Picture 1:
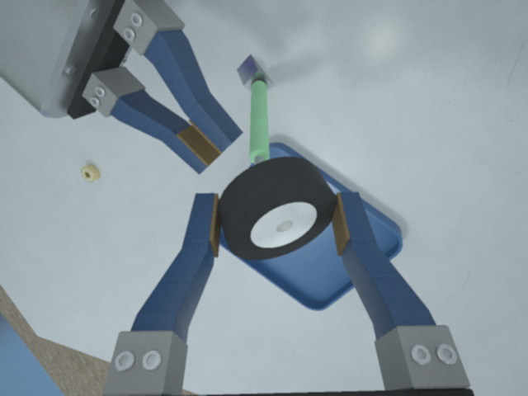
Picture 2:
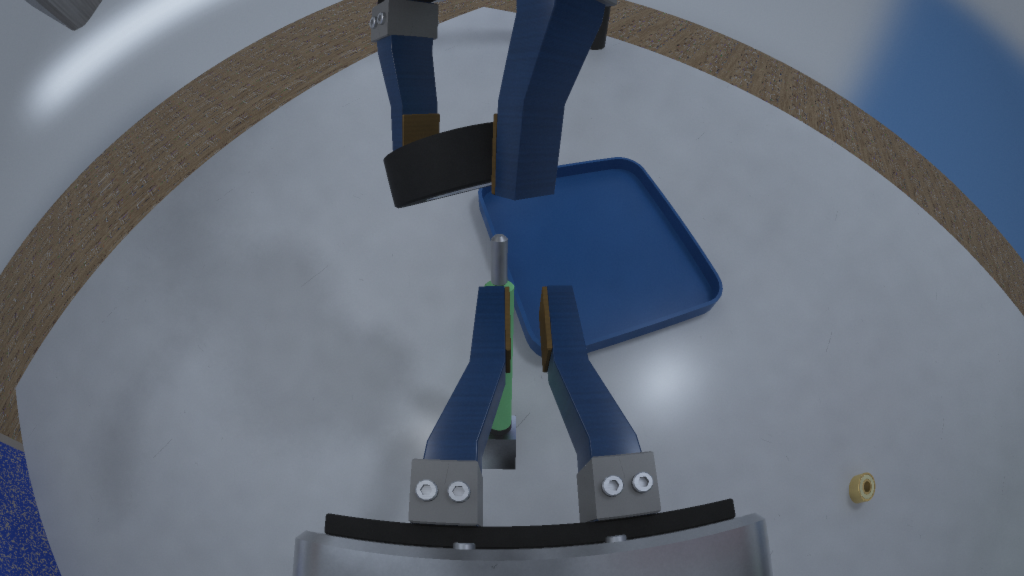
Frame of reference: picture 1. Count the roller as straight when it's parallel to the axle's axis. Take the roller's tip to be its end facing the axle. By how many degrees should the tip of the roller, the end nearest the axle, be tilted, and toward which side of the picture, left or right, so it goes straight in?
19° to the right
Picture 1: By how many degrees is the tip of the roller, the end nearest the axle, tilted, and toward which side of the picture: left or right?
19° to the left
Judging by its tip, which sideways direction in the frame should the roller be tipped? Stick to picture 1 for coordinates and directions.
Right
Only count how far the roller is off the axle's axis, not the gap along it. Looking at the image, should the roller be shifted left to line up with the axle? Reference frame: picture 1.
Yes
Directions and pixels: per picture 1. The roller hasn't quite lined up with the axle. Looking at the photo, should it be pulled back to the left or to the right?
It should be pulled back to the left.
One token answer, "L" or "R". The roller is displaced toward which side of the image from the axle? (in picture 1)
R
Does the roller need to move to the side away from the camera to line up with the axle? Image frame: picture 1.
Yes
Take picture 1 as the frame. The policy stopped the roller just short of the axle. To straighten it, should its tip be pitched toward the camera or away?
Its tip should be pitched toward the camera.
